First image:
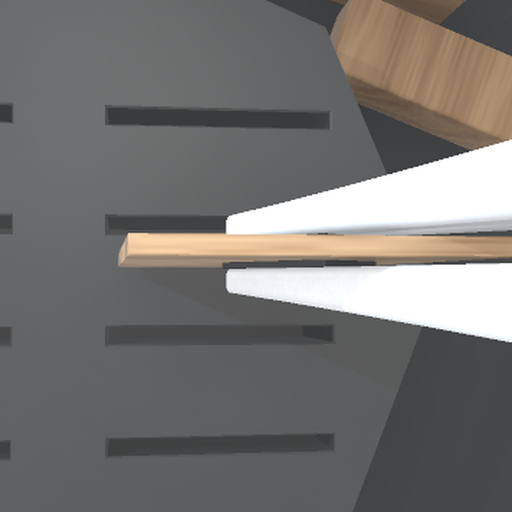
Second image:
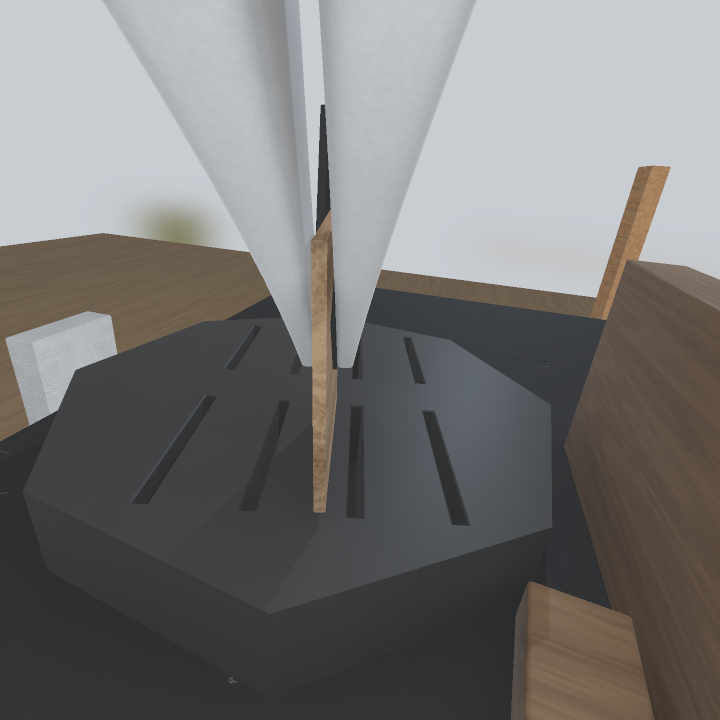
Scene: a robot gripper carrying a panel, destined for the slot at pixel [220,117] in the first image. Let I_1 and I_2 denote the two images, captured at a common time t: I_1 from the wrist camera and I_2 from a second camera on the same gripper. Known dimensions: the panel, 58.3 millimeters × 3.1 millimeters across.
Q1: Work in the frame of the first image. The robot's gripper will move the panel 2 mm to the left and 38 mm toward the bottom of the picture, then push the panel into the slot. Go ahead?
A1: No. That move goes the wrong way. Swing the panel's tail end 2° toward the top of the picture, pivoting on its lower end. Shift the panel 2 mm to the left and 38 mm toward the top of the picture. Then push it straight in.
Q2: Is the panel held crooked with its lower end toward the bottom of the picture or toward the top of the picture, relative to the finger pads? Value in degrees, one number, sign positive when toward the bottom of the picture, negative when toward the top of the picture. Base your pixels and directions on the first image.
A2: 0
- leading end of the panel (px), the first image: [232, 260]
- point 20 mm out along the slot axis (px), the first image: [234, 91]
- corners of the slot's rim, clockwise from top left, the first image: [107, 107], [330, 112], [330, 128], [107, 123]
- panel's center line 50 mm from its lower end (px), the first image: [291, 251]
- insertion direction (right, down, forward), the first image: [-0.09, 0.04, 1.00]
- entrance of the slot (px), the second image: [441, 456]
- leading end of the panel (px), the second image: [327, 444]
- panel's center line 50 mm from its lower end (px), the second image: [328, 294]
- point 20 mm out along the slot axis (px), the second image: [451, 404]
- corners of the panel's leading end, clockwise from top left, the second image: [328, 398], [336, 398], [325, 513], [313, 512]
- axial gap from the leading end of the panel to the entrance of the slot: 3 mm
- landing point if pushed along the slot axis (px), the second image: [326, 452]
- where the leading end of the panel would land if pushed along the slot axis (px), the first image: [230, 261]
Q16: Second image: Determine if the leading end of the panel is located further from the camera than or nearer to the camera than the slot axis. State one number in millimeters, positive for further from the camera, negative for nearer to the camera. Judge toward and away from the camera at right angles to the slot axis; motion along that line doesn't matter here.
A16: -7
